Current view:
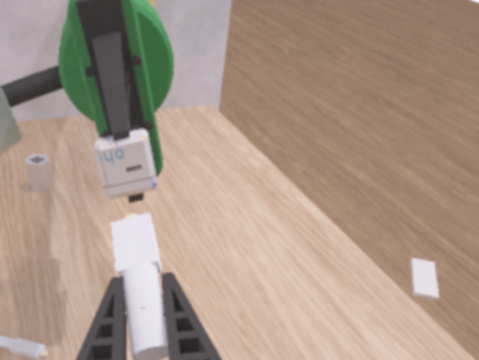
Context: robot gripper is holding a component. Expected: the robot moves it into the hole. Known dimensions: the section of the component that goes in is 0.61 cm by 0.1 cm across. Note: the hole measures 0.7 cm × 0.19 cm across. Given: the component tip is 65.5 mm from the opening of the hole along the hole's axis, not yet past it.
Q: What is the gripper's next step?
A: Swing the component's back end 4° left and 15° up in the image, pivoting on its leading end. Twist it 3° clockwise, as seen from its back end. Shift the component 0.16 cm right. Then push it straight in.
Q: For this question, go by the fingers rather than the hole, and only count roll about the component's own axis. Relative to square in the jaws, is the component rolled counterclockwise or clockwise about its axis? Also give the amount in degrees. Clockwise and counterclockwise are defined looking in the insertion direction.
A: 9° counterclockwise
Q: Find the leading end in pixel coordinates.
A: (130, 214)
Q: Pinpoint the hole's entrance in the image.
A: (134, 168)
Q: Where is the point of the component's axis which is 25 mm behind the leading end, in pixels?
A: (138, 263)
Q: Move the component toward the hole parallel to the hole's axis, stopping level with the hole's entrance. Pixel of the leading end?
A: (130, 169)
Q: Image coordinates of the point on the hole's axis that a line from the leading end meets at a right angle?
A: (135, 213)
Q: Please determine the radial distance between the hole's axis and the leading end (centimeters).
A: 0.17
